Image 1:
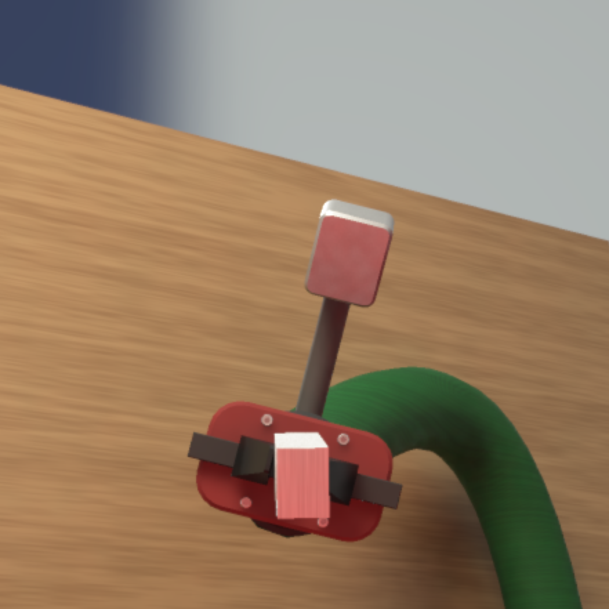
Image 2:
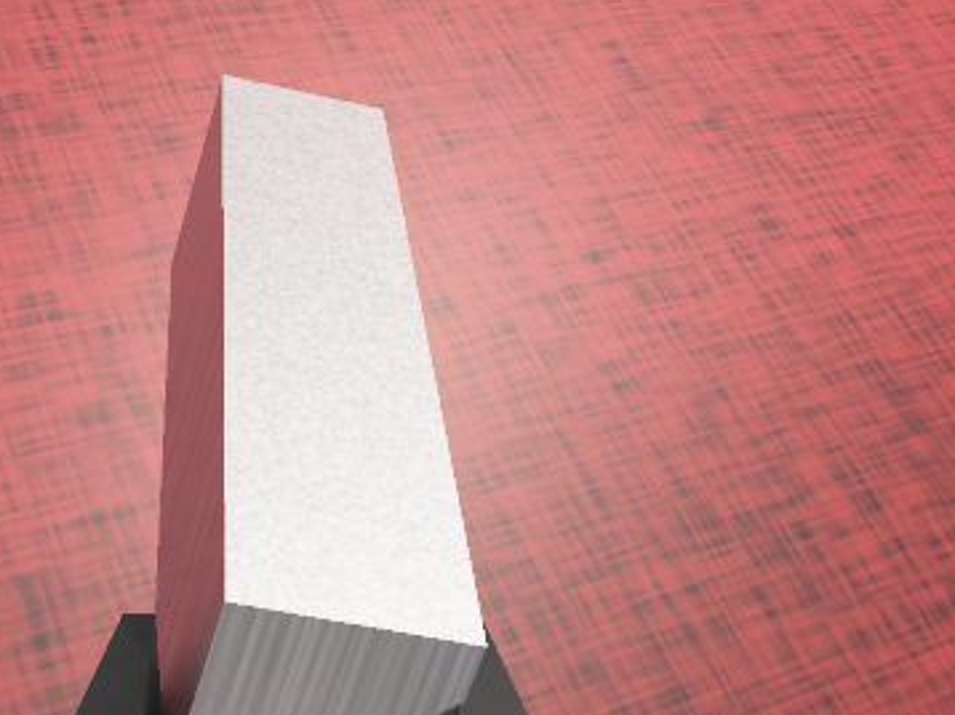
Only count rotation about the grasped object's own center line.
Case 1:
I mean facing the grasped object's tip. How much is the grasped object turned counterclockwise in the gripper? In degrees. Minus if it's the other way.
15
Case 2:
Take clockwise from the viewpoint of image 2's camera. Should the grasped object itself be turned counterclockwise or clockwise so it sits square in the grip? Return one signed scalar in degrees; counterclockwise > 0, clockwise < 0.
15
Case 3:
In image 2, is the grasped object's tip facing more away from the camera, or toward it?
Away
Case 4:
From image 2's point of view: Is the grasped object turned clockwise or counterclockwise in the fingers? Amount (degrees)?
15° clockwise
